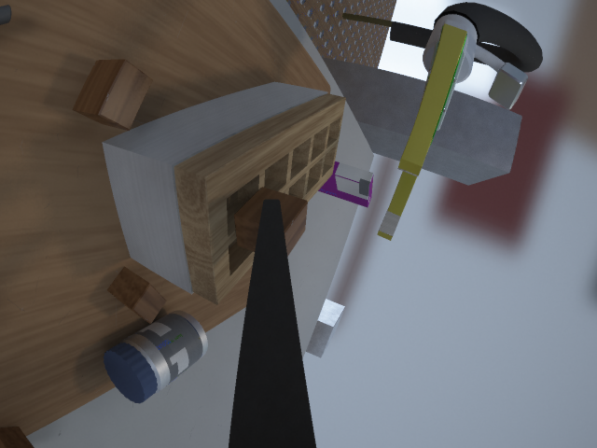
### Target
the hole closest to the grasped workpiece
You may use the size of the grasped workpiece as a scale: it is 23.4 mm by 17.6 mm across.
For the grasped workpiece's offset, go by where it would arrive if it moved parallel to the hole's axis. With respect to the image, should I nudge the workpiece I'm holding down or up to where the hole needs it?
up
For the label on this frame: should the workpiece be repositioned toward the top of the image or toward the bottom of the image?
Top
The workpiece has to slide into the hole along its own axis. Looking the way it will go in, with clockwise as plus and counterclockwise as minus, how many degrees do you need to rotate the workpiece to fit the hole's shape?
+4.9°
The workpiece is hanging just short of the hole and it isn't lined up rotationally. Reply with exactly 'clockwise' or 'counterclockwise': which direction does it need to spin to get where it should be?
clockwise
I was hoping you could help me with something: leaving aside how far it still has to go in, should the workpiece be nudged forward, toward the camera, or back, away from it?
forward
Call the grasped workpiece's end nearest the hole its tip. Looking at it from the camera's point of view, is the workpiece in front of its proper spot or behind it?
behind
